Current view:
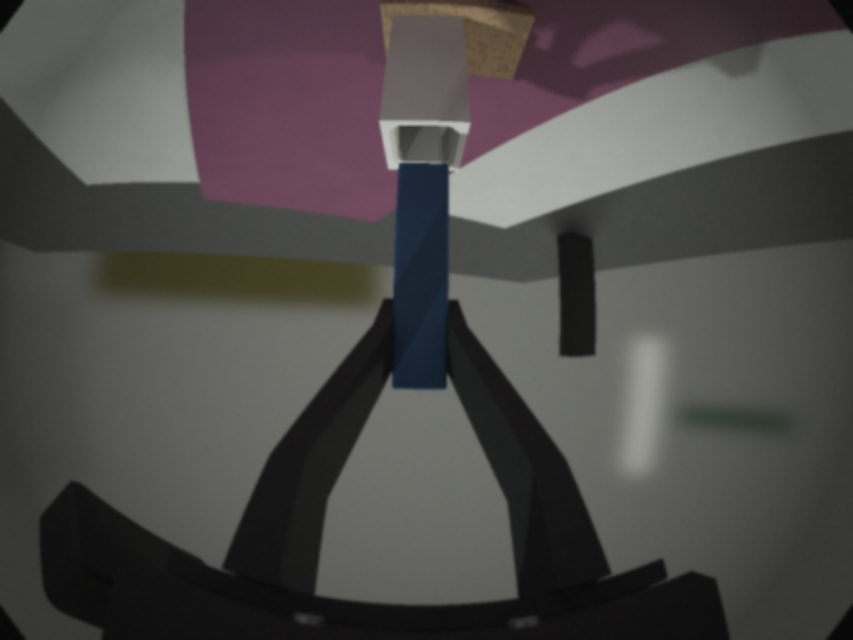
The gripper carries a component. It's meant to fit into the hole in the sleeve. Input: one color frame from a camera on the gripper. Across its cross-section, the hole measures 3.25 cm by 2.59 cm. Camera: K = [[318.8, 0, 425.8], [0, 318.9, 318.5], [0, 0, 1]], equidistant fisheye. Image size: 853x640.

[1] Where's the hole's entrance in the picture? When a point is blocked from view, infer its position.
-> (424, 148)

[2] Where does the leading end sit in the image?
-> (423, 177)

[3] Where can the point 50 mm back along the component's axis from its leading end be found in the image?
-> (421, 290)

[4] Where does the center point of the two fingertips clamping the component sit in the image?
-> (420, 321)

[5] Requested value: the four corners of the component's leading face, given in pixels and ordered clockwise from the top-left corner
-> (399, 162), (447, 163), (443, 190), (402, 189)

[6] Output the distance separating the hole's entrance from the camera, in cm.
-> 15.3 cm

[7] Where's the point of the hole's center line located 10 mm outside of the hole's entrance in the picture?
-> (423, 166)

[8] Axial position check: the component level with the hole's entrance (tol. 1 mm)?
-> no

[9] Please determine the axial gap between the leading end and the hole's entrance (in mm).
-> 17 mm

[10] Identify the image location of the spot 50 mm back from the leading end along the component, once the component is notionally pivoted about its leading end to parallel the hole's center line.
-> (420, 290)

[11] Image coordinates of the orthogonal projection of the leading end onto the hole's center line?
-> (423, 179)

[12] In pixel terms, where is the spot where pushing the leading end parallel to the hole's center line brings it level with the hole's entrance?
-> (424, 145)

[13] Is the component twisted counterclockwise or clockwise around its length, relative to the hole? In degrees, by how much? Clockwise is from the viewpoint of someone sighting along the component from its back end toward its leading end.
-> 0°

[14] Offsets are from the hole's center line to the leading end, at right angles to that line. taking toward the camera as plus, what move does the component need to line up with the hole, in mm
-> -3 mm

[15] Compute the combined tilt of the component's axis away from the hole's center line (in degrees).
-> 0°
